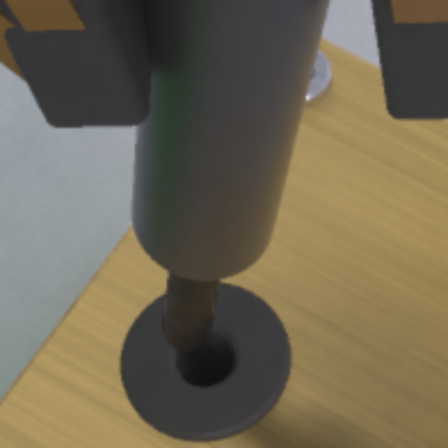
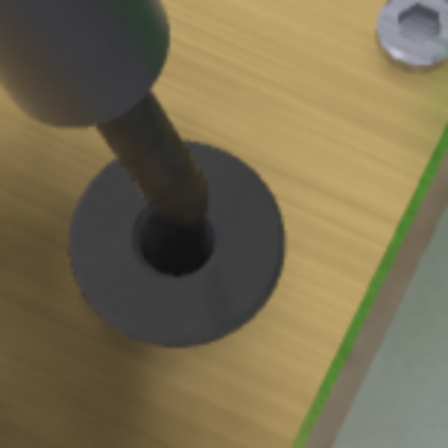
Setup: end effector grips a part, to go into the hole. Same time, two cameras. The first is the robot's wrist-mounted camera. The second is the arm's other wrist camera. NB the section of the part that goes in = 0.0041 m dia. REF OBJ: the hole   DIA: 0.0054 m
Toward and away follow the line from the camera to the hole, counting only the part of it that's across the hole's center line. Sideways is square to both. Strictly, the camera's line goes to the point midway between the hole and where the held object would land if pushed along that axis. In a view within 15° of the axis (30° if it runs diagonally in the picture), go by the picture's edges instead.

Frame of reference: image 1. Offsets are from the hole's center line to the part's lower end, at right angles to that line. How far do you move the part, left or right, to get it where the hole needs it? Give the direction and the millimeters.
1.5 mm right
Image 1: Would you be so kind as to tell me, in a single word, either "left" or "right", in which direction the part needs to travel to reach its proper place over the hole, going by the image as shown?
right
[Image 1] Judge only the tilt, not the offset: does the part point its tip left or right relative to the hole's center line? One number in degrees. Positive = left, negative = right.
11
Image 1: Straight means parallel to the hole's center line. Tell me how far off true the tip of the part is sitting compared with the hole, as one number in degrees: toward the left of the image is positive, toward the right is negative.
11°
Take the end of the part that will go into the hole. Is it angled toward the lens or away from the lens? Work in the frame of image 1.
Away from the lens
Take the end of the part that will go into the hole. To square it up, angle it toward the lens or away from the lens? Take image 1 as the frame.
Toward the lens
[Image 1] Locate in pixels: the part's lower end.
(182, 352)
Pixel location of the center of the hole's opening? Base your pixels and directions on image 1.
(204, 357)
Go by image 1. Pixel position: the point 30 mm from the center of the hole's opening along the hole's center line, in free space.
(133, 205)
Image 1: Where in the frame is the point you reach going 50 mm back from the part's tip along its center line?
(225, 75)
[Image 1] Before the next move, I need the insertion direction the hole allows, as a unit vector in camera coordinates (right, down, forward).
[-0.02, 0.37, 0.93]
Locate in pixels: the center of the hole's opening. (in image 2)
(177, 237)
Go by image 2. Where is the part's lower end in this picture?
(200, 227)
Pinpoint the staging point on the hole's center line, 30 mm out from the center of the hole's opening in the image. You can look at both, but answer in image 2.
(172, 44)
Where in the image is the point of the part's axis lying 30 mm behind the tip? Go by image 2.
(78, 38)
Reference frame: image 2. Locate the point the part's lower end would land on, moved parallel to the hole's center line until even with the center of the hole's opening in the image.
(200, 234)
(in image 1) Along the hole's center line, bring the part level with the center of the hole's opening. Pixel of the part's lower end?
(185, 358)
